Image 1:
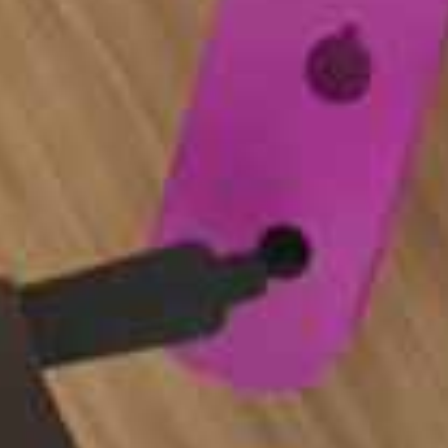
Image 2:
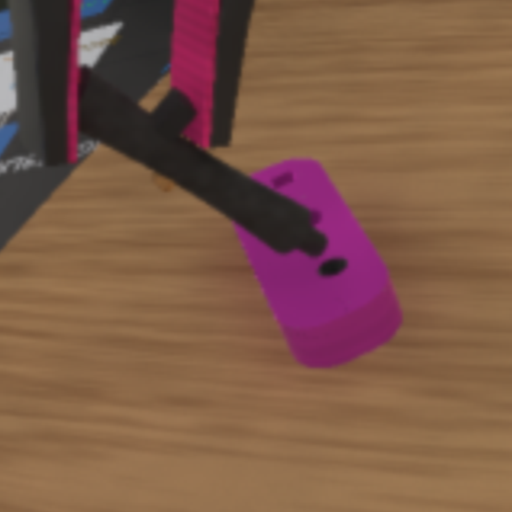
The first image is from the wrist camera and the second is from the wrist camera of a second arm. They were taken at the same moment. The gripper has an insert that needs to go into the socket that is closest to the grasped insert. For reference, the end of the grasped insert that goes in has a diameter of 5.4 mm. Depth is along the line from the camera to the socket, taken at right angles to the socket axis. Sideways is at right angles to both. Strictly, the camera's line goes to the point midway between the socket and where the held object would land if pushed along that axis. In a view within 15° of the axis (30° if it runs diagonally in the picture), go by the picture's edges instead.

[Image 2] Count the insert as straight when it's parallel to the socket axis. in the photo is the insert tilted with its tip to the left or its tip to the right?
right
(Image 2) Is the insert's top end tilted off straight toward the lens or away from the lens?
Toward the lens, 11 degrees.
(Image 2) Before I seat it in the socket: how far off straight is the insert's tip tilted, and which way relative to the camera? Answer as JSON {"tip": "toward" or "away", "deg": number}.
{"tip": "away", "deg": 11}
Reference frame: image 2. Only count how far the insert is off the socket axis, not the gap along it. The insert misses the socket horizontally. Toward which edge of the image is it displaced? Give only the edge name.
left
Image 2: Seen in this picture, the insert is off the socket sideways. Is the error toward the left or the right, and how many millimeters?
Toward the left, 1.0 mm
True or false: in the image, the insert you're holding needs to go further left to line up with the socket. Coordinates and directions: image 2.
False
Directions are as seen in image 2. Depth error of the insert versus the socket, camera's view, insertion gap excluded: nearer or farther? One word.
nearer
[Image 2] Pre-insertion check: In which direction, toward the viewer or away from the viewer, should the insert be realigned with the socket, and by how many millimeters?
Away from the viewer, 1.1 mm
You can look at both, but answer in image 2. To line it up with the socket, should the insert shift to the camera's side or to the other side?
the other side
